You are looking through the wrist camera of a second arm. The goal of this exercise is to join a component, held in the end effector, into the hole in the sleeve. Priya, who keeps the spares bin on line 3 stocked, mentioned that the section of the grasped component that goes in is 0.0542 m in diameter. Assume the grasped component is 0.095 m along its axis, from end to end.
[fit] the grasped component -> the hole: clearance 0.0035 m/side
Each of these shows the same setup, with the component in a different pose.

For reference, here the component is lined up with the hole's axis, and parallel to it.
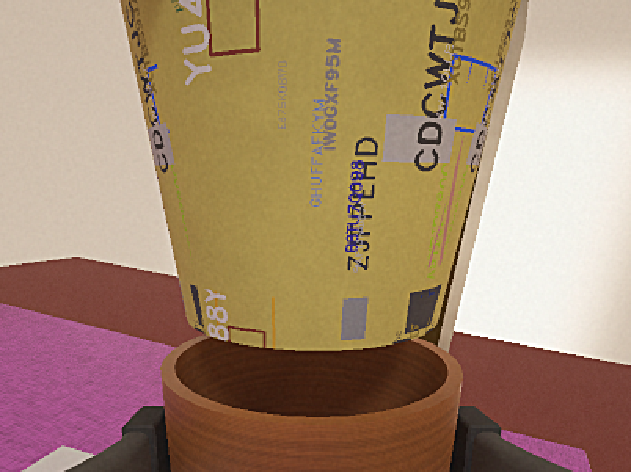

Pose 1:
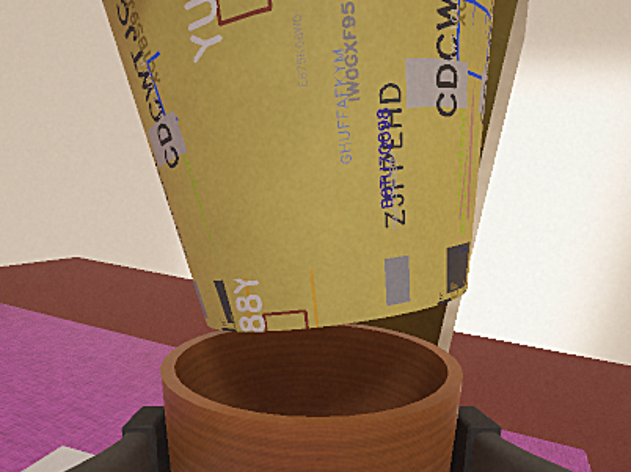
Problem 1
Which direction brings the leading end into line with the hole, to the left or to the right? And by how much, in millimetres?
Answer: 5 mm left

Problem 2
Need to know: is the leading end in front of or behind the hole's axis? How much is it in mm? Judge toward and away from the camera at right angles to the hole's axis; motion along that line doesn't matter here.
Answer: 3 mm in front
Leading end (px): [332, 302]
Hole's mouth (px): [309, 358]

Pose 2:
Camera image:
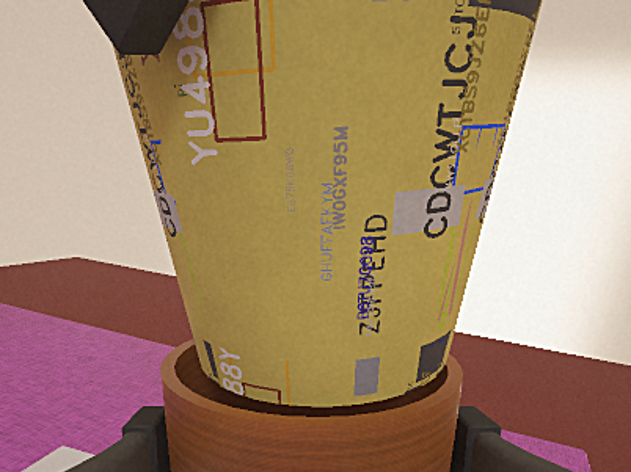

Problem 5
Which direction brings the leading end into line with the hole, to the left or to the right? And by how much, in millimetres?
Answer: 3 mm left

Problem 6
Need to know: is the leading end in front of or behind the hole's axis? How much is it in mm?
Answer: 1 mm in front
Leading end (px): [321, 347]
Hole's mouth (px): [309, 358]

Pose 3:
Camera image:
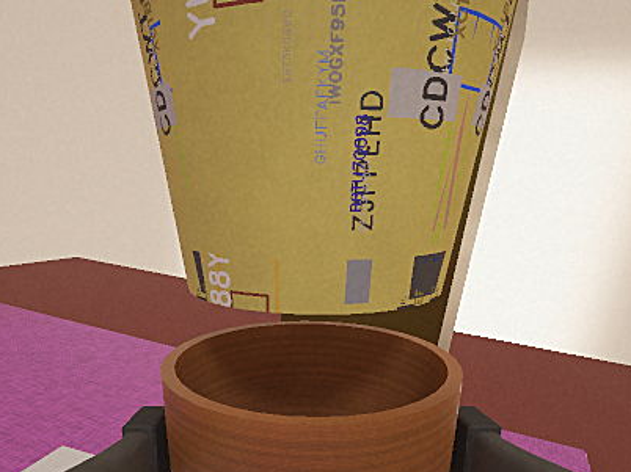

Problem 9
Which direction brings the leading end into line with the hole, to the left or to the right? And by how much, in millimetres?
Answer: 0 mm

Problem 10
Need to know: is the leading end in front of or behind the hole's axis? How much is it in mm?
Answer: 2 mm behind
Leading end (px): [313, 284]
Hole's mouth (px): [309, 358]

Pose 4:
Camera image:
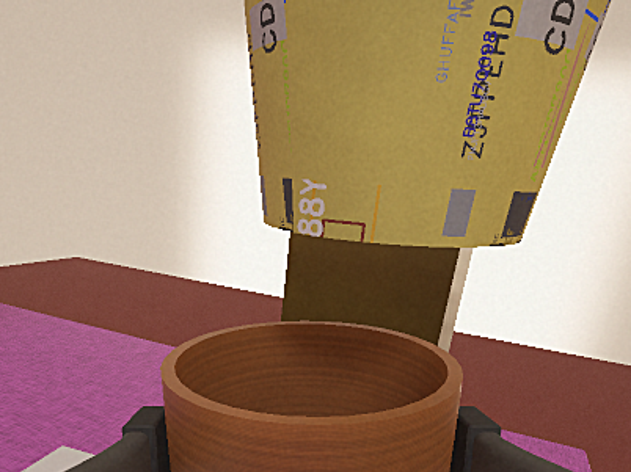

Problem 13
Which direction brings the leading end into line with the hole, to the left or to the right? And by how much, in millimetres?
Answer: 16 mm left

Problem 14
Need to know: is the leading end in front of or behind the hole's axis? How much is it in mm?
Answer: 7 mm behind
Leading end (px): [387, 227]
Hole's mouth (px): [309, 358]

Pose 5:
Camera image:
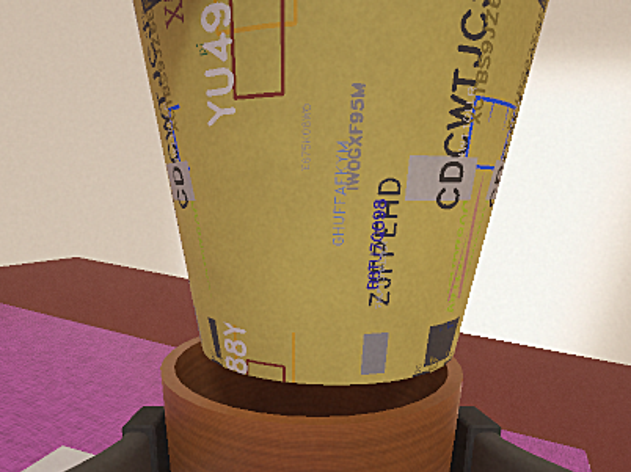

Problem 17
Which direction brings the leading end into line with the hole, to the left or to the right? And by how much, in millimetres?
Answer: 4 mm left

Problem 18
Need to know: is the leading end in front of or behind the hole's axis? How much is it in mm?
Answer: 2 mm in front
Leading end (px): [325, 340]
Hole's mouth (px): [309, 358]

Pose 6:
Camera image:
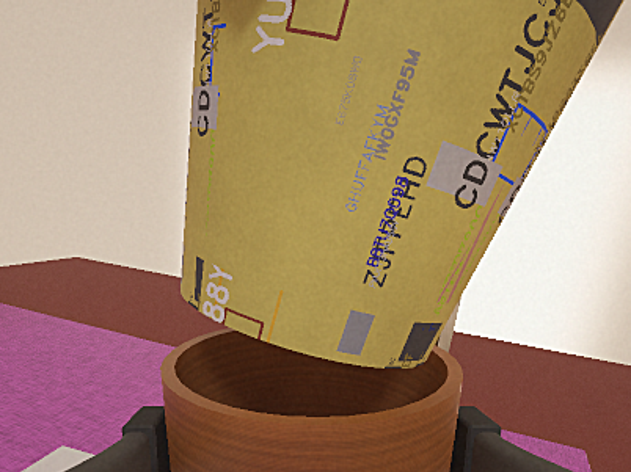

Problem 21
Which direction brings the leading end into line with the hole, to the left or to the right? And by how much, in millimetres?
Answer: 1 mm right

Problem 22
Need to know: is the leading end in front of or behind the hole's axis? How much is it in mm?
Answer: 2 mm in front
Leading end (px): [305, 318]
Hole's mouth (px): [309, 358]

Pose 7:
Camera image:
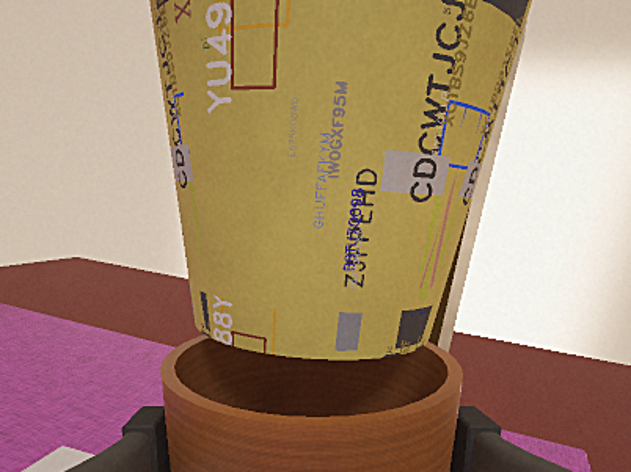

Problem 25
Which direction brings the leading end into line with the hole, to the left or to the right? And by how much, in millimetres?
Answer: 0 mm

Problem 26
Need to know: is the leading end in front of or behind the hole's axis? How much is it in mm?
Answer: 6 mm behind
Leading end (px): [311, 324]
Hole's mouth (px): [309, 358]
